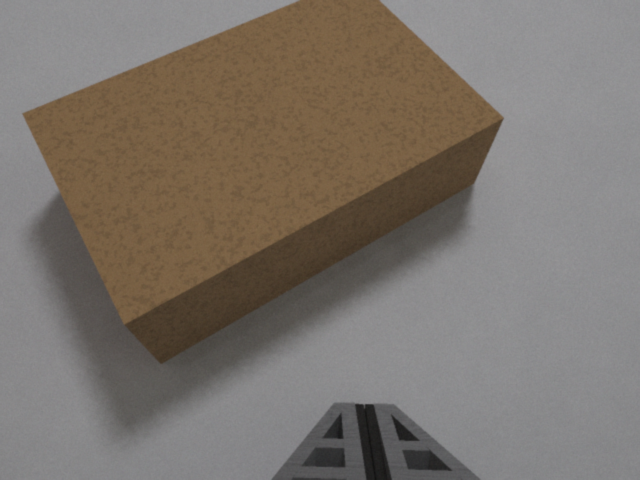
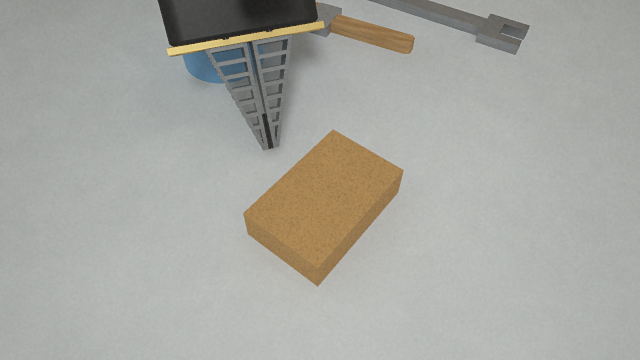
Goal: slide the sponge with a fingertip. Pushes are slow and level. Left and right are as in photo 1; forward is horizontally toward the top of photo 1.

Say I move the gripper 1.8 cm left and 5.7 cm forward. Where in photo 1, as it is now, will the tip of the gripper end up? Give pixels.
(289, 213)

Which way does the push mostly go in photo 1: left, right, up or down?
up

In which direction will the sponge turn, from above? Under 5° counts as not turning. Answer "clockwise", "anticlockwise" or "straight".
straight
